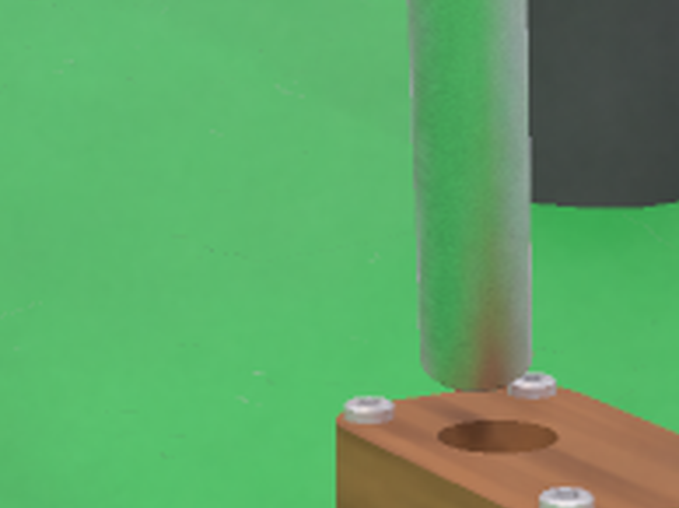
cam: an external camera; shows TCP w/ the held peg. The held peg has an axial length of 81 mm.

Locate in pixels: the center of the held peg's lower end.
(476, 364)
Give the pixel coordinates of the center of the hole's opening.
(497, 436)
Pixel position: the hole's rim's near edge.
(497, 453)
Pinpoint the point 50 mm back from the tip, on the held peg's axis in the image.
(467, 13)
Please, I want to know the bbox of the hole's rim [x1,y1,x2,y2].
[437, 420, 558, 453]
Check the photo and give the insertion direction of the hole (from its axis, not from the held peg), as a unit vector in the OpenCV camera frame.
[-0.02, 0.98, 0.19]
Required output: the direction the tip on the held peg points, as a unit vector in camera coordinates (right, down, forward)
[0.00, 0.85, 0.52]
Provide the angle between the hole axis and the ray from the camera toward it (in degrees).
74°
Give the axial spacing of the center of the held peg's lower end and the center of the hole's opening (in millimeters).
9.8 mm
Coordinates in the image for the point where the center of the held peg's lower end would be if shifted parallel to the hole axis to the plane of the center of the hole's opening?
(476, 440)
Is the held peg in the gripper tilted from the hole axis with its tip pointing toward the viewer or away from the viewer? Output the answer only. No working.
Away
